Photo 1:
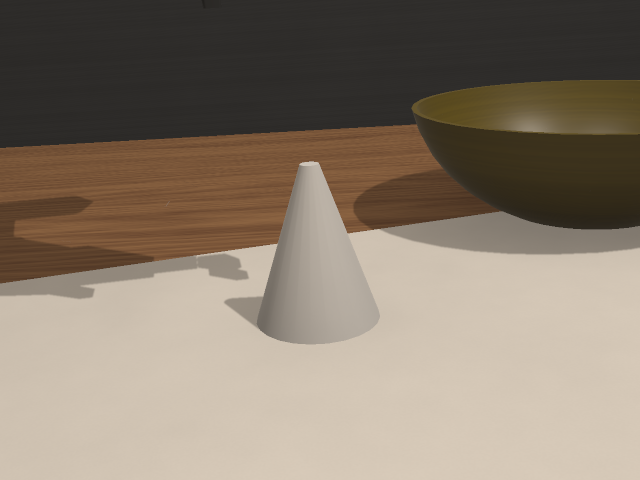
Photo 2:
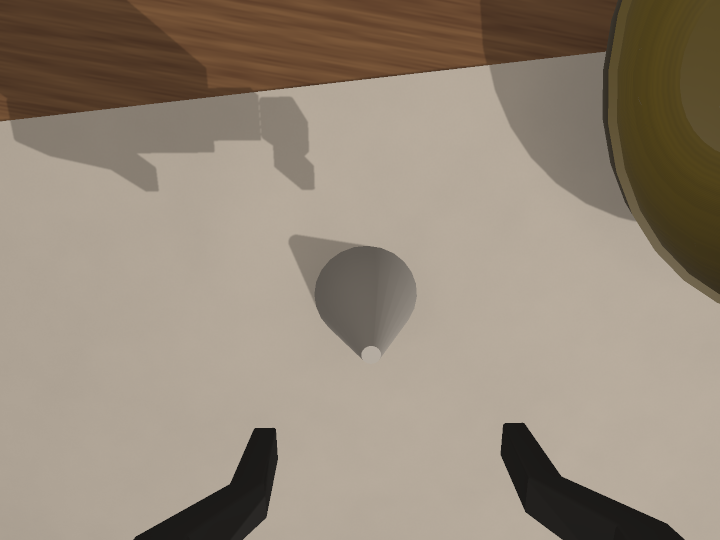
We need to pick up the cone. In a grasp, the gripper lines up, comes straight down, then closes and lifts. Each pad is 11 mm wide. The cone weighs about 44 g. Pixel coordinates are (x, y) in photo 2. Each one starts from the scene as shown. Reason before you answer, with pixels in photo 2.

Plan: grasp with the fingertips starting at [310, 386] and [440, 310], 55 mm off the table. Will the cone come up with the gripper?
Way in: clear.
The fingers overlap it by 9 mm from their tips.
Width at the pads: 13 mm
Once gripped, the pads press on it about 20° from head-on.
Weight: about 44 g
Center of mass: [367, 309], 2 mm horizontally from the middle of where it's gripped
The pads can hold that.
Answer: Yes

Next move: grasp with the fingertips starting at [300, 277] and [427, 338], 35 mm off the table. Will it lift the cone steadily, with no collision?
Way in: clear.
The fingers overlap it by 29 mm from their tips.
Width at the pads: 26 mm
Once gripped, the pads press on it about 20° from head-on.
Weight: about 44 g
Center of mass: [367, 309], 5 mm horizontally from the middle of where it's gripped
The pads can hold that.
Answer: Yes.

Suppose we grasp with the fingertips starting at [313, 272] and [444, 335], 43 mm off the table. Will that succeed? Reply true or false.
Way in: clear.
The fingers overlap it by 9 mm from their tips.
They meet a corner or a slope.
That's too steep for friction to hold.
Answer: false

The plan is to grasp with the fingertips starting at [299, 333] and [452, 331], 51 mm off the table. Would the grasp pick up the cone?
Way in: clear.
The fingers overlap it by 12 mm from their tips.
Width at the pads: 15 mm
Once gripped, the pads press on it about 20° from head-on.
Weight: about 44 g
Center of mass: [367, 309], 3 mm horizontally from the middle of where it's gripped
The pads can hold that.
Answer: Yes.

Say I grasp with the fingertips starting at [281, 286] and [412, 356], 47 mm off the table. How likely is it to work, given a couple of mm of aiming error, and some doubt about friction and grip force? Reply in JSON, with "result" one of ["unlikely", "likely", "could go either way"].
Way in: clear.
The fingers overlap it by 16 mm from their tips.
Width at the pads: 17 mm
Once gripped, the pads press on it about 20° from head-on.
Weight: about 44 g
Center of mass: [367, 309], 1 mm horizontally from the middle of where it's gripped
The pads can hold that.
Answer: {"result": "likely"}

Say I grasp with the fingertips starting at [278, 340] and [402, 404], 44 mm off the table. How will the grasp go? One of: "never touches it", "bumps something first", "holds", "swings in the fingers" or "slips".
Way in: clear.
Between the pads: nothing. They close 6 mm to the side of it.
Answer: never touches it
